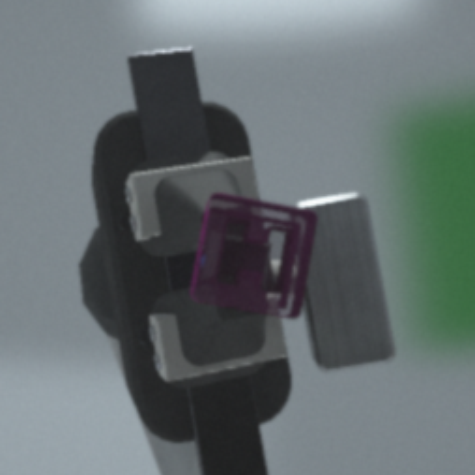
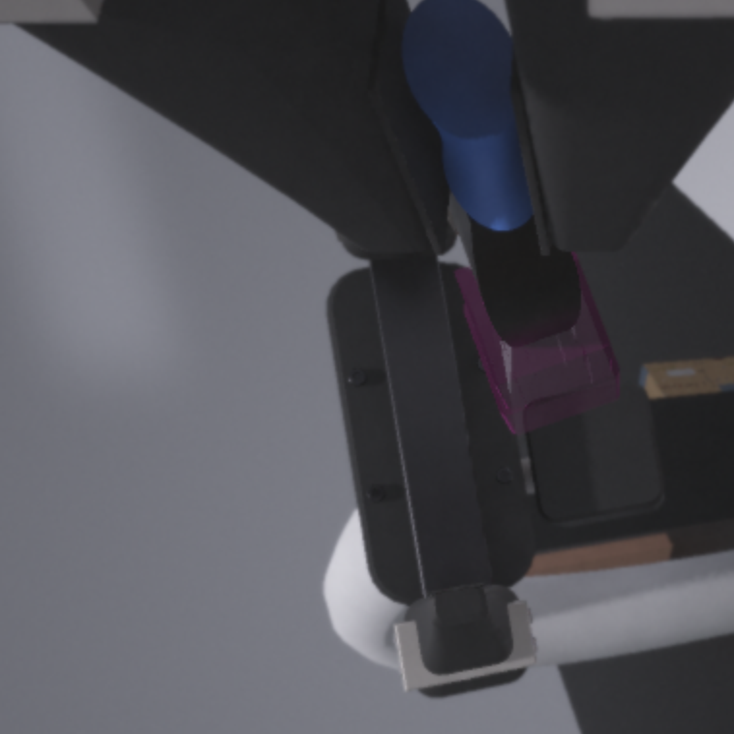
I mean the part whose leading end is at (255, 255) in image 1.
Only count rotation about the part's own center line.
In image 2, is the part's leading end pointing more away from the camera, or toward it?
Away

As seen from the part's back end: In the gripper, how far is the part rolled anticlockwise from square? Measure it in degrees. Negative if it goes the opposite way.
21

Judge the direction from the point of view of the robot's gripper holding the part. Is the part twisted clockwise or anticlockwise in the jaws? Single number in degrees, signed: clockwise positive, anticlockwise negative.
-21

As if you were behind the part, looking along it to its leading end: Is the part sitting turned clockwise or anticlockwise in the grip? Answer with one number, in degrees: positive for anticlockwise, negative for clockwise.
21

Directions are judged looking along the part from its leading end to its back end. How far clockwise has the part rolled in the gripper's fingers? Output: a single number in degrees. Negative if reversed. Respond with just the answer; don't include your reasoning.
21
